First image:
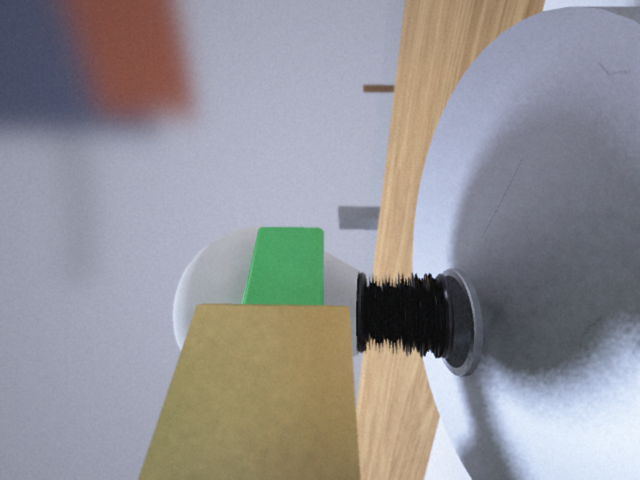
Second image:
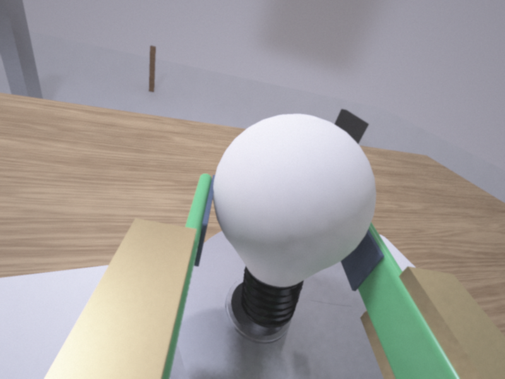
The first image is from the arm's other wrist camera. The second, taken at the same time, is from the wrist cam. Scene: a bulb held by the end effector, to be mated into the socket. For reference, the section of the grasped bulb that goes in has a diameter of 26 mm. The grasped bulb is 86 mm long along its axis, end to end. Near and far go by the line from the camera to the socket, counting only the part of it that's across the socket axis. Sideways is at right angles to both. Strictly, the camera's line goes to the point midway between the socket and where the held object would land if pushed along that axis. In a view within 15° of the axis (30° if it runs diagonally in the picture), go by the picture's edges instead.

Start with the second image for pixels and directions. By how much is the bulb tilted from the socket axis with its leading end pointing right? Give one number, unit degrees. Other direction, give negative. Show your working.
Leading end at [267, 303]
50 mm back along its center line: [285, 213]
If it were straight, that would be at [307, 226]
The difference has a component of 25.4 px left
At about 2.81 px/mm, that's 25.4 / 2.81 = 9.0 mm
Its back end leans asin(9.0 / 50) = 10° that way, so its leading end points right
Answer: 10

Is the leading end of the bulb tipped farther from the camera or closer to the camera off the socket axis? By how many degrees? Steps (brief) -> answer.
If it were straight, the bulb would be seen about 36° from end-on
It's seen about 39° from end-on
Its back end leans 39 - 36 = 3° farther from the camera, so its leading end points closer to the camera
Answer: closer, 3 degrees

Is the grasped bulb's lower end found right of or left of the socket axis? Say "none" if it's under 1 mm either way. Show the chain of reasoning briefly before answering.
Leading end at [267, 303], socket at [259, 304]
Gap along the axis ≈ 2.3 mm
Pushed straight in, it lands at [266, 306]
Its miss has a component of 6.4 px right
Scale that way ≈ 2.21 px/mm
Offset = 6.4 / 2.21 = 2.9 mm
Answer: right
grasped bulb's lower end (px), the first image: [445, 315]
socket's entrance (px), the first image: [449, 320]
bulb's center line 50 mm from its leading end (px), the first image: [286, 308]
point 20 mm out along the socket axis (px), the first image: [385, 319]
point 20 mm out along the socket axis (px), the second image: [272, 279]
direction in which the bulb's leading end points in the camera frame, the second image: [-0.10, 0.89, 0.45]
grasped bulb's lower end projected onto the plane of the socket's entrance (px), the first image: [453, 315]
